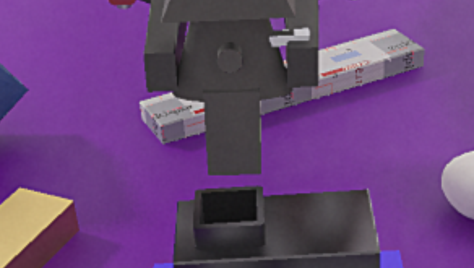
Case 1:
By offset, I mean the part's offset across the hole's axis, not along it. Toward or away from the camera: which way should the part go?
Away from the camera

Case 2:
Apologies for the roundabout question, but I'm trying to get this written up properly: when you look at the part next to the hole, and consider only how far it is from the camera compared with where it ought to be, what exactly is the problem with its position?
It's too close to the camera

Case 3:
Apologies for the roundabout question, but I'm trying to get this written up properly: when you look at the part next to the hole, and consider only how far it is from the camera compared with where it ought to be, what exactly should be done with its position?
Move it farther from the camera

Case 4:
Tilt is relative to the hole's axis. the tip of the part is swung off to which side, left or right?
left

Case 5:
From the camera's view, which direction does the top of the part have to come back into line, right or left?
Left

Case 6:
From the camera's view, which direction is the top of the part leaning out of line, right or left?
Right

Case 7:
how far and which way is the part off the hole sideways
3 mm right

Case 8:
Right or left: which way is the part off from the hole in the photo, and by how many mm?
Right, 3 mm
